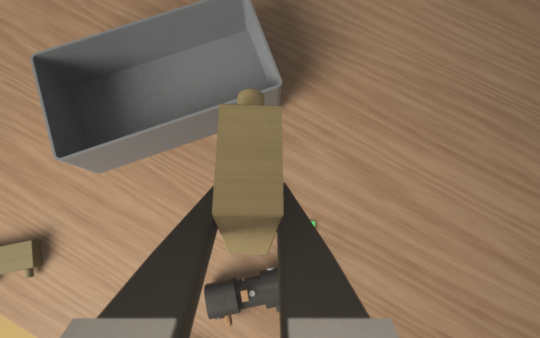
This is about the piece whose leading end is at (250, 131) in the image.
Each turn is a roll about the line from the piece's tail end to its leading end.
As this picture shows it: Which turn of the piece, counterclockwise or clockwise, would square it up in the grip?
Counterclockwise
